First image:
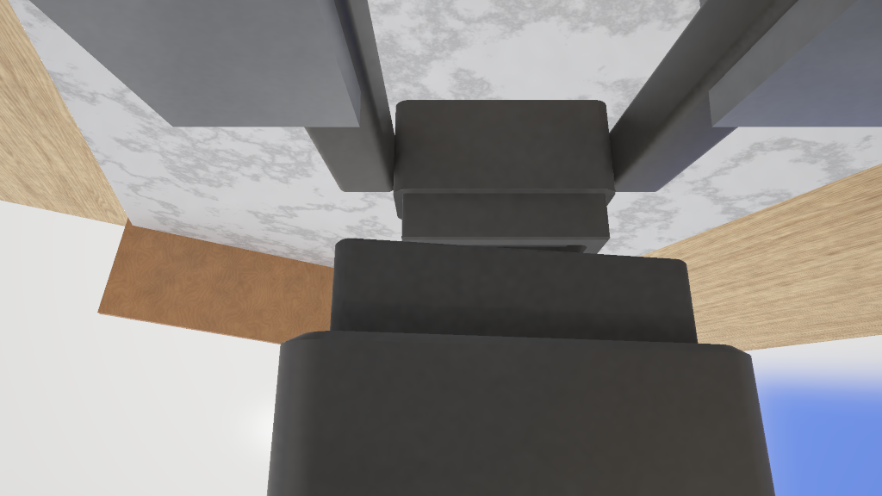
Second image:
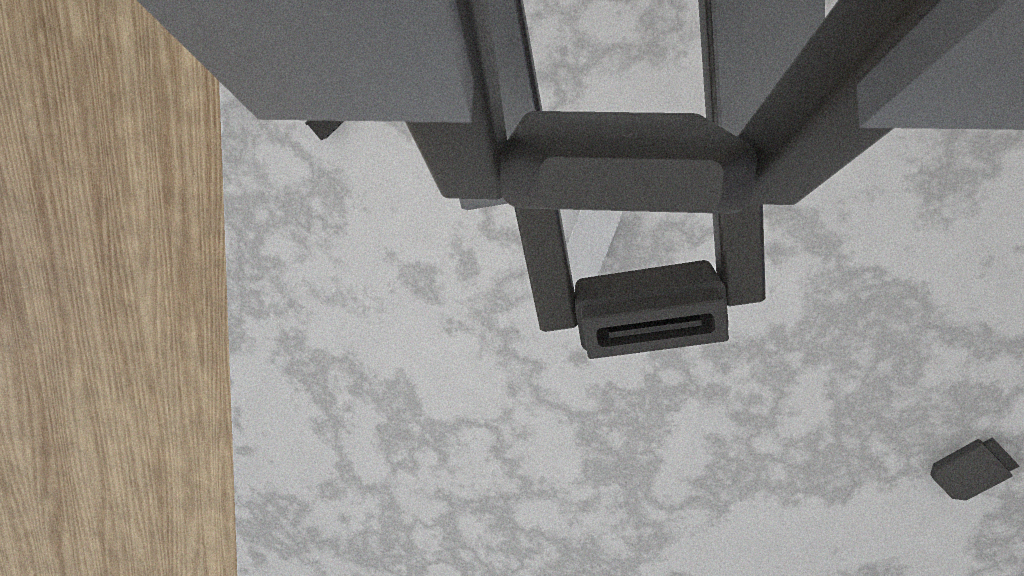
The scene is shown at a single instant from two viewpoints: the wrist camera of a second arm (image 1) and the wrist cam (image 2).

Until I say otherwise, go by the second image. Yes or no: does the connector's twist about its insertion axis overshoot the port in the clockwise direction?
Yes
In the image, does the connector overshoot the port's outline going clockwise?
Yes.
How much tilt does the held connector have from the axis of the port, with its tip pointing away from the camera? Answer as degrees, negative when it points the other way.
0
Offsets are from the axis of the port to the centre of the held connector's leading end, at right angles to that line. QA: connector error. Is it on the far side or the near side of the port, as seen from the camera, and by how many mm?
Near side, 48.4 mm
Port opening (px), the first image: (502, 250)
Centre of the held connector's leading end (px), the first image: (515, 257)
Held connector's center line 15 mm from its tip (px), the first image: (524, 473)
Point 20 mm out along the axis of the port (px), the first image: (507, 374)
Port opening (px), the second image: (655, 330)
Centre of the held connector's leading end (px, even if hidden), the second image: (610, 134)
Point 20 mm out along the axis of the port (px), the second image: (666, 371)
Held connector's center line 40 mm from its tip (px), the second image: (626, 176)
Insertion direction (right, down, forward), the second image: [0.09, -0.35, 0.93]
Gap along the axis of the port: 16.8 mm
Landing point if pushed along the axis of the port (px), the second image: (605, 123)
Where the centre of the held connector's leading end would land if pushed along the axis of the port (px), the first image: (506, 67)
